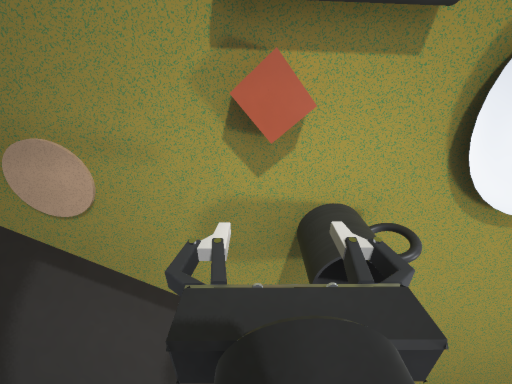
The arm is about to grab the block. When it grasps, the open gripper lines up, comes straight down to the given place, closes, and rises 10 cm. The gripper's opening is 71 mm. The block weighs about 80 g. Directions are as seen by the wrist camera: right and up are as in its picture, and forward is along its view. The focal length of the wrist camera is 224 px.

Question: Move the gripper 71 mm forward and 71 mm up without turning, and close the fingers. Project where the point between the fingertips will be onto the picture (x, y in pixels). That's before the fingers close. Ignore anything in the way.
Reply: [272, 147]

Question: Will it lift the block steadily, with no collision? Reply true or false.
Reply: false

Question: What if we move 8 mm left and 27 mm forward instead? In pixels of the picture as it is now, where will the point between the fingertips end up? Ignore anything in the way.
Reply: [267, 222]

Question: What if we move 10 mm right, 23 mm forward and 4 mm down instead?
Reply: [289, 227]

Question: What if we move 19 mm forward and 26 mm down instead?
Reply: [277, 256]

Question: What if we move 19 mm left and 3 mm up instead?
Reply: [254, 223]
